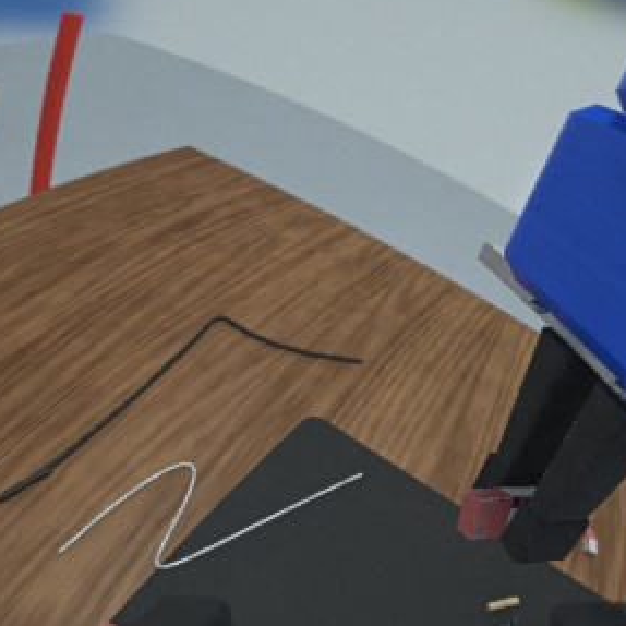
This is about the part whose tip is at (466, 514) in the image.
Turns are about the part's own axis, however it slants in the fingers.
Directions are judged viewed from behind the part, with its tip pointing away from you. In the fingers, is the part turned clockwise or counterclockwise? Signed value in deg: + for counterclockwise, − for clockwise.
-18
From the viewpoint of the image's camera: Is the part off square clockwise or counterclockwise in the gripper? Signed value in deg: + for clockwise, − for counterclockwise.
-18
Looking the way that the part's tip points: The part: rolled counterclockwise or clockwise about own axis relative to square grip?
Clockwise
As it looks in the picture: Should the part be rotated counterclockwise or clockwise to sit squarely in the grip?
Clockwise
